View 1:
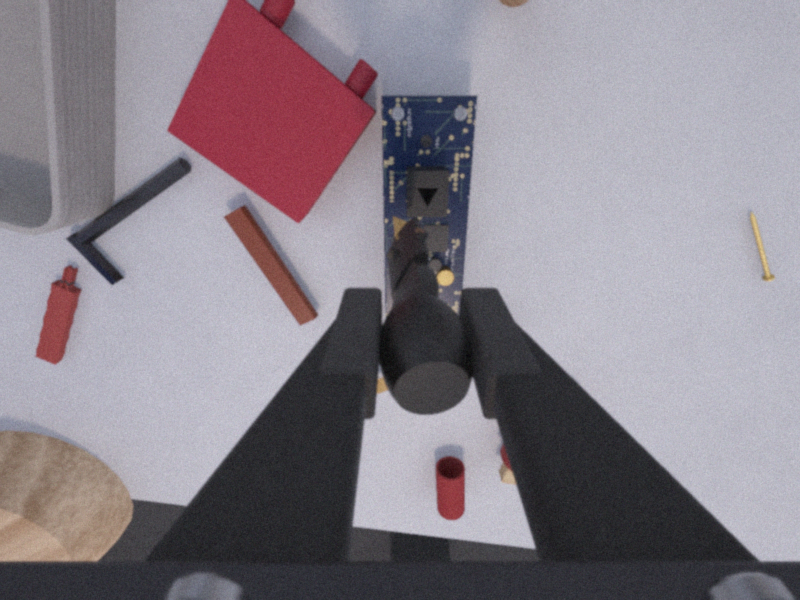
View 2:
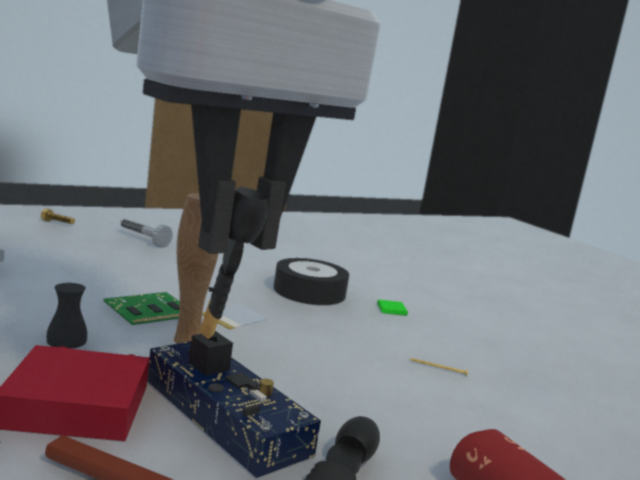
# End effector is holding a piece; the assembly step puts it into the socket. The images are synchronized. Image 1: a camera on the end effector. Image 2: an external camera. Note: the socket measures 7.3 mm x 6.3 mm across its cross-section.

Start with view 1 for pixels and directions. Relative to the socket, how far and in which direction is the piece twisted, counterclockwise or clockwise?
It's twisted 25° clockwise.
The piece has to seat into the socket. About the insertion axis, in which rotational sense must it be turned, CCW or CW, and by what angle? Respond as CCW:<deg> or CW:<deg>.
CCW:25
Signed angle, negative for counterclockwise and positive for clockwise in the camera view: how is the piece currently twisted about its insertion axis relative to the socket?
25°
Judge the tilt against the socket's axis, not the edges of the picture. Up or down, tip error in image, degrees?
Up 10°
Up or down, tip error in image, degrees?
Up 10°
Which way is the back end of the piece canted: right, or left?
It's canted right.
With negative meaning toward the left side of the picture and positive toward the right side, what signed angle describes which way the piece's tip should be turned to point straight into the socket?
+5°
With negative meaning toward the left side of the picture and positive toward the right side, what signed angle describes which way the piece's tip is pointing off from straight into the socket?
-5°
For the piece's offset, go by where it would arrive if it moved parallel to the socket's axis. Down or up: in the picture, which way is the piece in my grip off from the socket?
down
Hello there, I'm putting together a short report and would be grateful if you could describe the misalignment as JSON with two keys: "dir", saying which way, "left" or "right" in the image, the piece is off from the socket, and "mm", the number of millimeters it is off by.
{"dir": "left", "mm": 9}
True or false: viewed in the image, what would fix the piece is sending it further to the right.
True
